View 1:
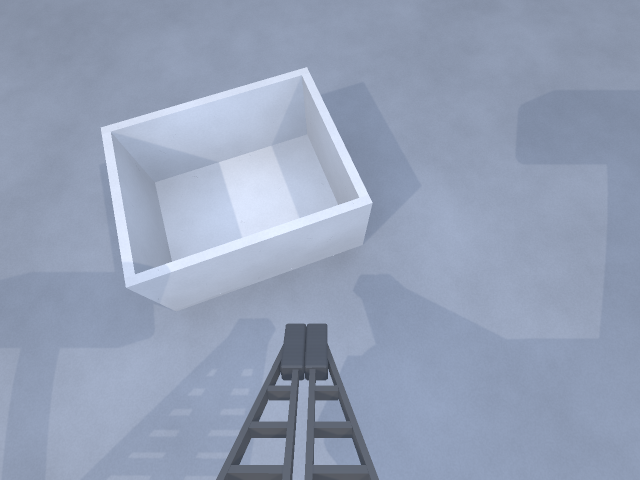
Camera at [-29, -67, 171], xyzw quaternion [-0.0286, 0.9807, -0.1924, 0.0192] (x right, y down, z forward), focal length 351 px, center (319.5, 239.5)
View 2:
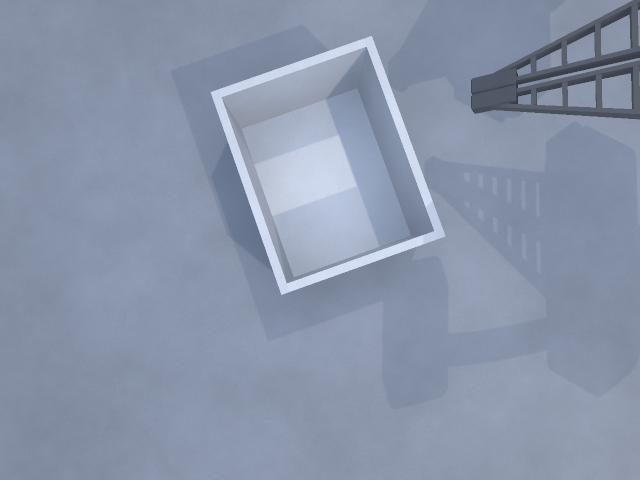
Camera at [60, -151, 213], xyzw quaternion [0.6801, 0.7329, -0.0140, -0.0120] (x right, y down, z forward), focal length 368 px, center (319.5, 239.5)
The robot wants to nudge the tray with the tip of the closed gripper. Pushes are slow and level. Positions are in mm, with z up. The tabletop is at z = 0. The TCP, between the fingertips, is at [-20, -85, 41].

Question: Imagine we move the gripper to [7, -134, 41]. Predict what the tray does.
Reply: It slides along with almost no turn.

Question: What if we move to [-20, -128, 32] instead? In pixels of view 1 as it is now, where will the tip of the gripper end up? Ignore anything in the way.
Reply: [315, 230]

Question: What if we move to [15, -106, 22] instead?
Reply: [234, 281]

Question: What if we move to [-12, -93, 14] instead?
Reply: [294, 319]

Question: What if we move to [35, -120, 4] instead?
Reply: [206, 262]
